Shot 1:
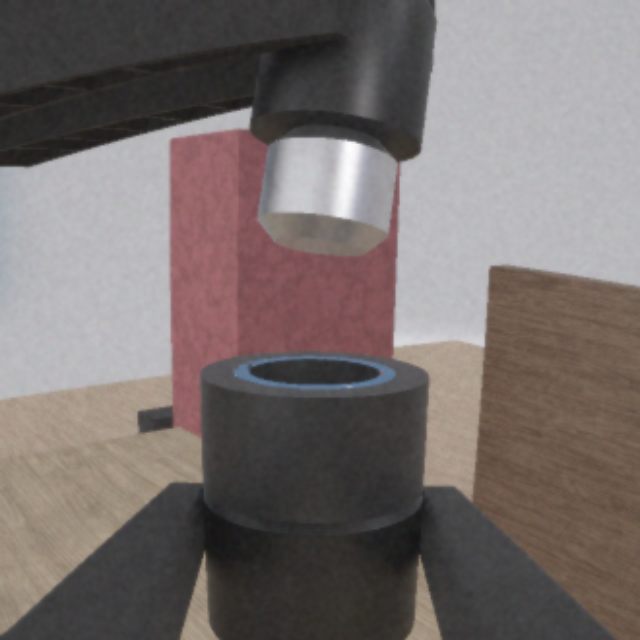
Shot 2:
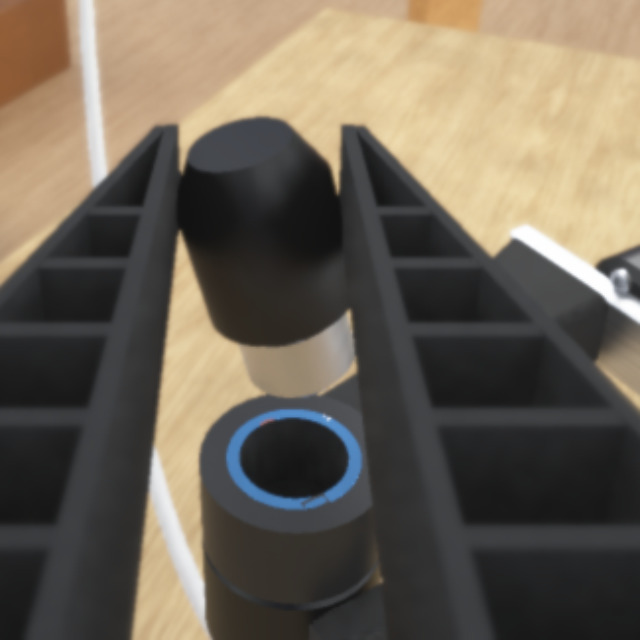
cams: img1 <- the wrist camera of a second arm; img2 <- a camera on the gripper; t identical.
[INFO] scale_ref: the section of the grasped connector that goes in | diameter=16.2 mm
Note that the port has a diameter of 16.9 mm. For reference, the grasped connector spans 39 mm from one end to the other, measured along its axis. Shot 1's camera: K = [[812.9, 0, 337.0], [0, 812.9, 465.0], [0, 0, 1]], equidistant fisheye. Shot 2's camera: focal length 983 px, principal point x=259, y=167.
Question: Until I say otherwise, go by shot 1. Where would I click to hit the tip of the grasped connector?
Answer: x=319, y=246

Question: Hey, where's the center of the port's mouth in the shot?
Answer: x=314, y=371

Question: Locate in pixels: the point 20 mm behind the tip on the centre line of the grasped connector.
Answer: x=341, y=95

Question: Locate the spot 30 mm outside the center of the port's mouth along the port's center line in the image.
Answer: x=319, y=135

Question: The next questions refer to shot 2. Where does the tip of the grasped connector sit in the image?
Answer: x=304, y=370

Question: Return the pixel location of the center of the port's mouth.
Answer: x=294, y=456

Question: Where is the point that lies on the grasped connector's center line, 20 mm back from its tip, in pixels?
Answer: x=273, y=261

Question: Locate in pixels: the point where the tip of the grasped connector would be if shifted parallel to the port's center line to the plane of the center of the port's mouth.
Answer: x=302, y=450

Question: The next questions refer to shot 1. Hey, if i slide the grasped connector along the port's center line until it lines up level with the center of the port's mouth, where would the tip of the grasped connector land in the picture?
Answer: x=317, y=374

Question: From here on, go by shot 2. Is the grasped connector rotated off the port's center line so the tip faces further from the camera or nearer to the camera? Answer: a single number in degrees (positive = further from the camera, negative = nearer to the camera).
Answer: 1.0

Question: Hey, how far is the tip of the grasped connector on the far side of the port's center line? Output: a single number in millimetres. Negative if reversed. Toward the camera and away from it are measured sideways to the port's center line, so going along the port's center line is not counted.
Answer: 1.2

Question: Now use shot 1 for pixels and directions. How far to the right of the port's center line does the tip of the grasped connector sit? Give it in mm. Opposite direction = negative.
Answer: 0.4

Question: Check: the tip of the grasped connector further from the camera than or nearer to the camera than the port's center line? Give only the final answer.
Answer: nearer

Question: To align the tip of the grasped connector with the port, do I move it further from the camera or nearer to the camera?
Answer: further
